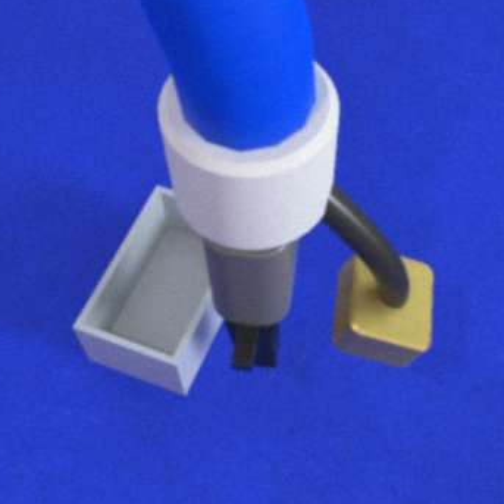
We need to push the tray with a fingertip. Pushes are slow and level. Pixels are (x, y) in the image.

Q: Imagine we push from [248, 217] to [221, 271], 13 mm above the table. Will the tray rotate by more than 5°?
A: Yes
